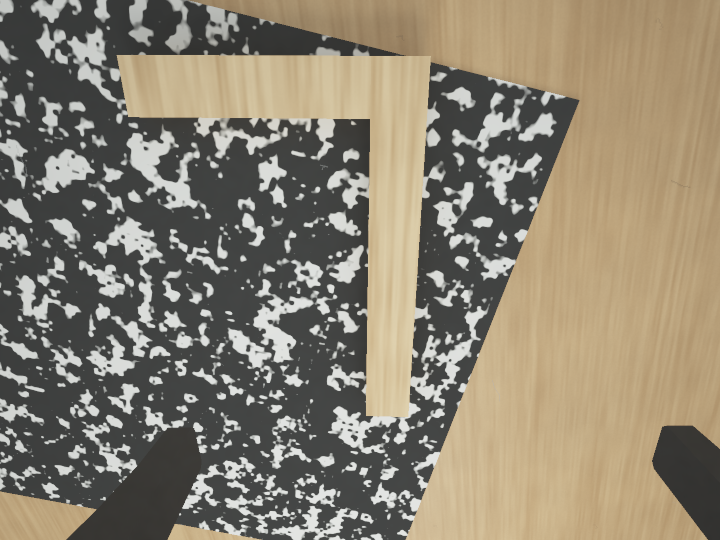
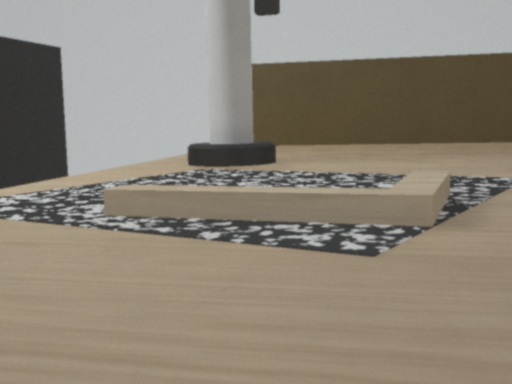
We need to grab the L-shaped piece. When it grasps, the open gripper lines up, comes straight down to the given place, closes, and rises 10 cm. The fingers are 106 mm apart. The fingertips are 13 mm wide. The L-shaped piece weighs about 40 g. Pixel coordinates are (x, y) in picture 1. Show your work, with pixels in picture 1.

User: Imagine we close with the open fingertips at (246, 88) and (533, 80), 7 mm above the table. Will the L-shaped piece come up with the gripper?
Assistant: Way in: a finger hits the L-shaped piece at (231, 103).
Answer: No.
